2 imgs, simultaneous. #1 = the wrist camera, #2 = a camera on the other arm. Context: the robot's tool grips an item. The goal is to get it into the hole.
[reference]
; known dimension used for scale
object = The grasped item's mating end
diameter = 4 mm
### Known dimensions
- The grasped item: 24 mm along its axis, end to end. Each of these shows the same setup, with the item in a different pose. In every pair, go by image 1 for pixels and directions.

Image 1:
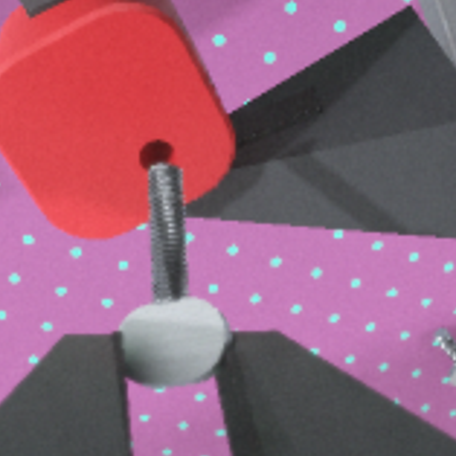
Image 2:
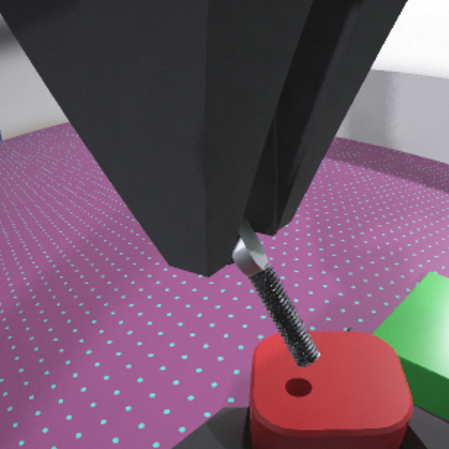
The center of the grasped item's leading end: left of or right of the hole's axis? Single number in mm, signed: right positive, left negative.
0.5
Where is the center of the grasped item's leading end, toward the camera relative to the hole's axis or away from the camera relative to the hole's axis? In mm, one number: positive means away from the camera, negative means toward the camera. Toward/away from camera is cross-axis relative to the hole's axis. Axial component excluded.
-1.4
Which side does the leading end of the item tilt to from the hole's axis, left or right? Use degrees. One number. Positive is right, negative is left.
9
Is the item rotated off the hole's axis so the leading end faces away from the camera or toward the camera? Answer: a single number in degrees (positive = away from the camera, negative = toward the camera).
-34
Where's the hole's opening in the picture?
(157, 156)
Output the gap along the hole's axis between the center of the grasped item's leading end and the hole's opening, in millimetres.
6.6 mm

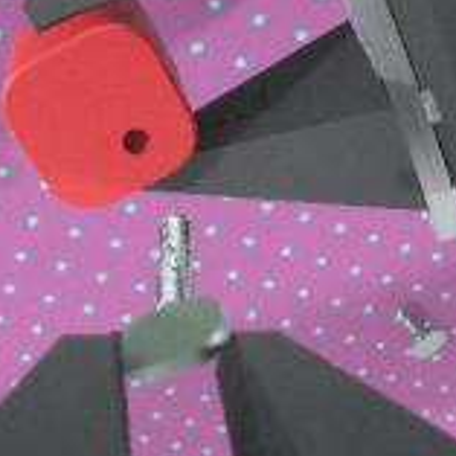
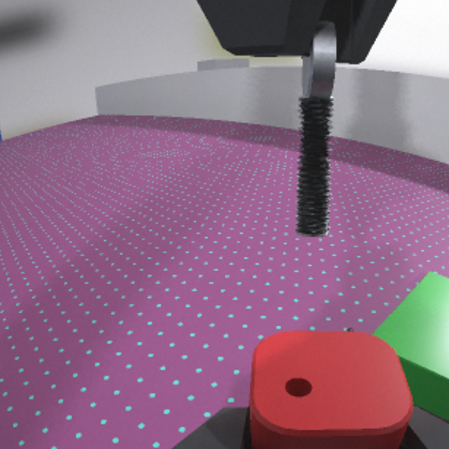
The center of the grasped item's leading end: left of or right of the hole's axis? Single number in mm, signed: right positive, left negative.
3.1
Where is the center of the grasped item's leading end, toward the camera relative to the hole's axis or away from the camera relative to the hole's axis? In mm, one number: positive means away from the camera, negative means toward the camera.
-1.1
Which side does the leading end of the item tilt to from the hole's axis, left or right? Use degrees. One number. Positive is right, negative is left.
8
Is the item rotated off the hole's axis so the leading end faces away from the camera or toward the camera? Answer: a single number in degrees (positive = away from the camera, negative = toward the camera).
-3
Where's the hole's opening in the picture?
(136, 141)
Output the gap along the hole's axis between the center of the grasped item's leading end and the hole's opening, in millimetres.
28.1 mm

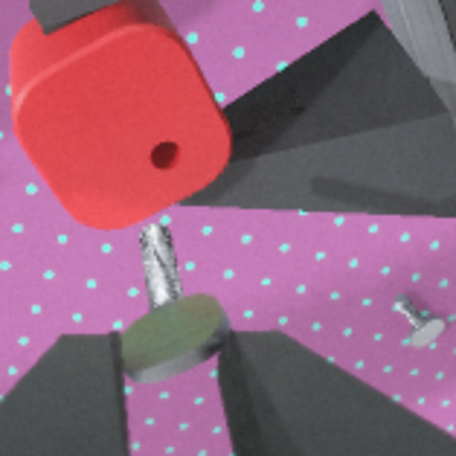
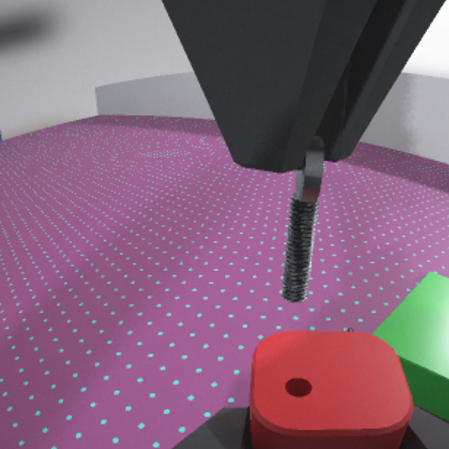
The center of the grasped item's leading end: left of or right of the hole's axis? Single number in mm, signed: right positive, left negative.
-4.8
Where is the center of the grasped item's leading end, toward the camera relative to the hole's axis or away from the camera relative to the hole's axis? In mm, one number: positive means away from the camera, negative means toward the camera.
1.9
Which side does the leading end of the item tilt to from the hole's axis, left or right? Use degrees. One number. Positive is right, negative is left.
4
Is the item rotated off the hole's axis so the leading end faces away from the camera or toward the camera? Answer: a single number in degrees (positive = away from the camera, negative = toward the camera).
3
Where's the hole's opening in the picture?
(166, 156)
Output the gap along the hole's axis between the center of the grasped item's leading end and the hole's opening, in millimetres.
14.1 mm

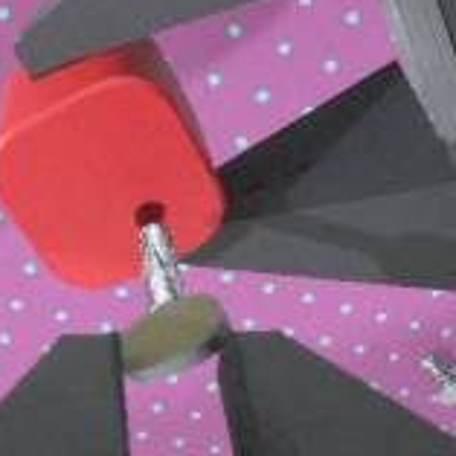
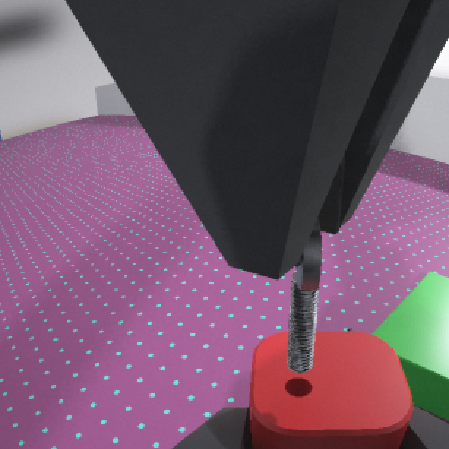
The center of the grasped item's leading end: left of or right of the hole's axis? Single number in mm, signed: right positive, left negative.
0.0
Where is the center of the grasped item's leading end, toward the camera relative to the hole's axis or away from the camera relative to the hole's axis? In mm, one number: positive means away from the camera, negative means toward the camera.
0.0
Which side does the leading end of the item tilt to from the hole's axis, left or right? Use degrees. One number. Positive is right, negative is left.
0
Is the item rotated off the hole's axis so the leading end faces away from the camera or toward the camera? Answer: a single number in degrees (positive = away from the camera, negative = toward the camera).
0
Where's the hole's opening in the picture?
(151, 216)
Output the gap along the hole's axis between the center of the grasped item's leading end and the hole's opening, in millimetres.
4.8 mm

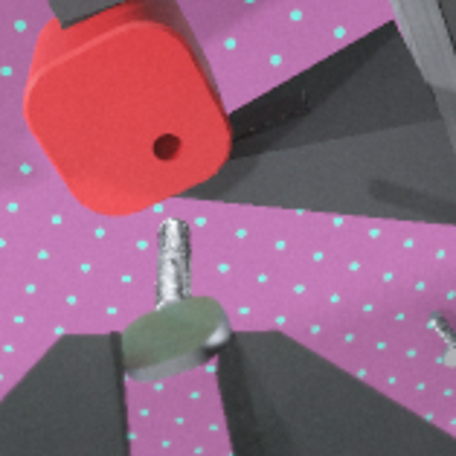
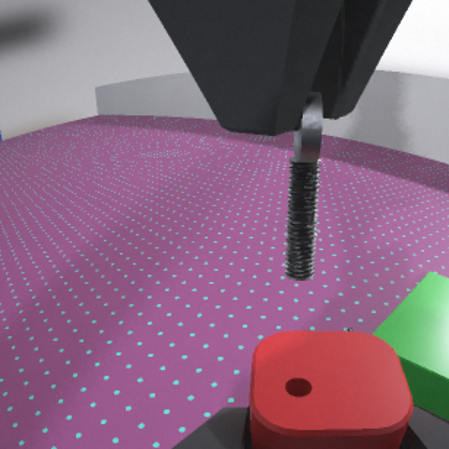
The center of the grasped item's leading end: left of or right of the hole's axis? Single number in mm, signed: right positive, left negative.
-0.7
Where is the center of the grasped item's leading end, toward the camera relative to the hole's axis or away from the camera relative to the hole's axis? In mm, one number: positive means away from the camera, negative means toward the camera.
1.0
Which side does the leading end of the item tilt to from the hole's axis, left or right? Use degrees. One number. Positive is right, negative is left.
5
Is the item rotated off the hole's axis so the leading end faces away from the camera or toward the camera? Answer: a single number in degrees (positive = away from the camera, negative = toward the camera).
-1
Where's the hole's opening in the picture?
(167, 147)
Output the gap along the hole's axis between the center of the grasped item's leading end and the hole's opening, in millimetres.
20.1 mm

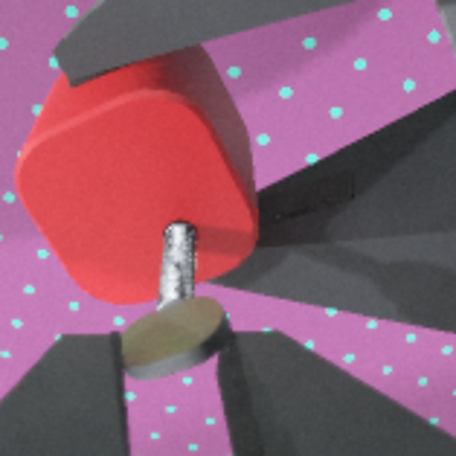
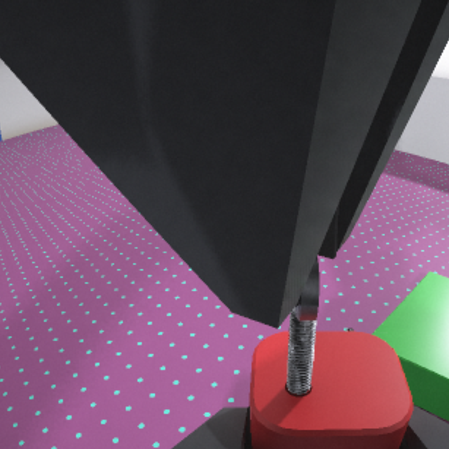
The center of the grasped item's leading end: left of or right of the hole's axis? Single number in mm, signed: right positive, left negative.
0.0
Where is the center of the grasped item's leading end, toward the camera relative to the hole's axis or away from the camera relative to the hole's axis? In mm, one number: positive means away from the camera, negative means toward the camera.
0.0
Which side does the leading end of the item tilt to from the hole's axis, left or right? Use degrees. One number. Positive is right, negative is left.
0
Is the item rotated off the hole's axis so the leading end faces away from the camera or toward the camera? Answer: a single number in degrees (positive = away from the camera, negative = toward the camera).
0
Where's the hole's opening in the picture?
(180, 235)
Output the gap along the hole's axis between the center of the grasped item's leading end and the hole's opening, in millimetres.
0.2 mm
